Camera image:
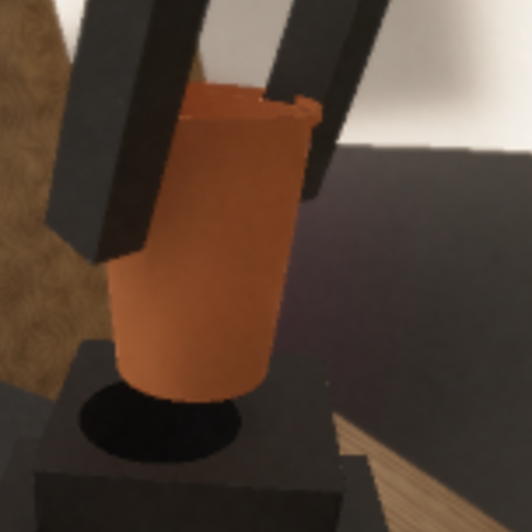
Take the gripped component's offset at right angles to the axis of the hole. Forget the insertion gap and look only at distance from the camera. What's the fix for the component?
Move it toward the camera.

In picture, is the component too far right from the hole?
Yes

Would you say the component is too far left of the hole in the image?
No
